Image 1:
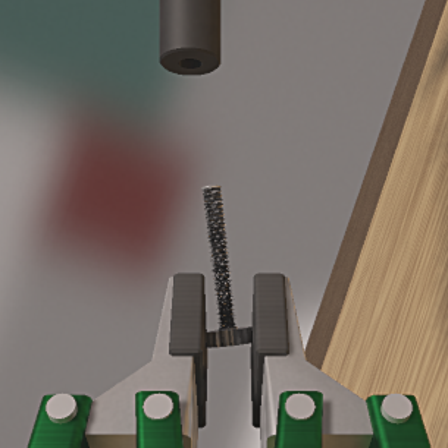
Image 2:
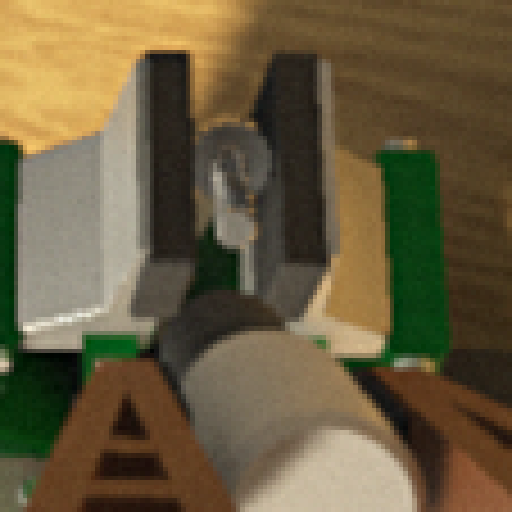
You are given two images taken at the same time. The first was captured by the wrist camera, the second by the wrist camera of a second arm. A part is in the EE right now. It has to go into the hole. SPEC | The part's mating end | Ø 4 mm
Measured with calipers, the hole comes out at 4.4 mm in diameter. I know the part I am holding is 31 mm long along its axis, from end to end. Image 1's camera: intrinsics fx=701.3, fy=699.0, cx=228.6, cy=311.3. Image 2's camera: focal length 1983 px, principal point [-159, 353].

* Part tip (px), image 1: [211, 186]
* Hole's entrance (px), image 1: [190, 63]
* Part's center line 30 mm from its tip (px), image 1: [229, 338]
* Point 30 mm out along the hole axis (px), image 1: [189, 220]
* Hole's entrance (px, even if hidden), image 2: [225, 351]
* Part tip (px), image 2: [236, 229]
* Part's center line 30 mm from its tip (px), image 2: [229, 158]
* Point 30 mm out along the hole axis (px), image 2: [183, 280]
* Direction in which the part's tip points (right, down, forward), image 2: [-0.16, 0.33, -0.93]
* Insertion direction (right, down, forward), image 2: [-0.04, 0.25, -0.97]
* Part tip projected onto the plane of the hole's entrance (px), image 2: [273, 275]
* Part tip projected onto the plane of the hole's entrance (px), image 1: [211, 79]
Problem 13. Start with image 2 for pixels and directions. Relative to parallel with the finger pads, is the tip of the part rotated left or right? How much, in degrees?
Left, 7°
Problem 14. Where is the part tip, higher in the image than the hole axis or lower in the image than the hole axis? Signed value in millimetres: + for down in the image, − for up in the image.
-7.1
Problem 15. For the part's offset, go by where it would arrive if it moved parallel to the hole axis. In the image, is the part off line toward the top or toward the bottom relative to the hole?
Toward the top
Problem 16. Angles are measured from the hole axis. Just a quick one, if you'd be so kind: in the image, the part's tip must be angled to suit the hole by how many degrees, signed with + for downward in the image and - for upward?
-5°
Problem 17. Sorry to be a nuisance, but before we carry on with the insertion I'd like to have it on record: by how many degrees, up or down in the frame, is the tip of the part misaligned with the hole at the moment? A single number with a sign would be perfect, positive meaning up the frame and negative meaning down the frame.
-5°
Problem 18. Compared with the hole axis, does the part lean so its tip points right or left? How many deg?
Left, 7°
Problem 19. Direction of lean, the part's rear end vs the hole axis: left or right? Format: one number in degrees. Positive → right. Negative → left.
7
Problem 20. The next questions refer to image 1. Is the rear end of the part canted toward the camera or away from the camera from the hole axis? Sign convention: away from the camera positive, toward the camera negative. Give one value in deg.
5
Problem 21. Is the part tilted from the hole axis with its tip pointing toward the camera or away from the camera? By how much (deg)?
Toward, 5°
